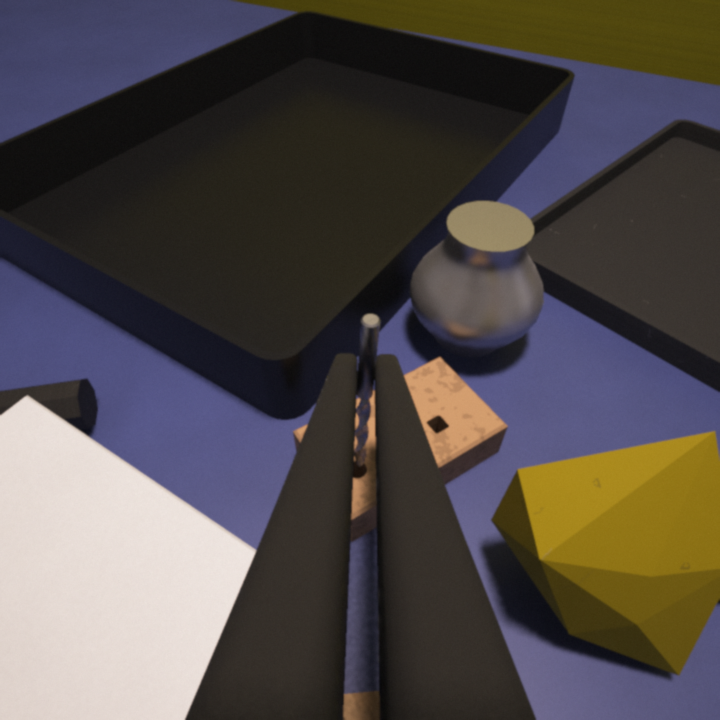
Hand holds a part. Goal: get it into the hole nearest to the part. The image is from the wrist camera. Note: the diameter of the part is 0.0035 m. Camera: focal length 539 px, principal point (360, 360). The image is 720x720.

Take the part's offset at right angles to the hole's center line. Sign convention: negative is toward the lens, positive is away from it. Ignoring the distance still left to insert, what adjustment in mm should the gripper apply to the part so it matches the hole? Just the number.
-1
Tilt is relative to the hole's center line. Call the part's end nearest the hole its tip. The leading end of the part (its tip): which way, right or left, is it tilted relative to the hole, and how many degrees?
Left, 3°
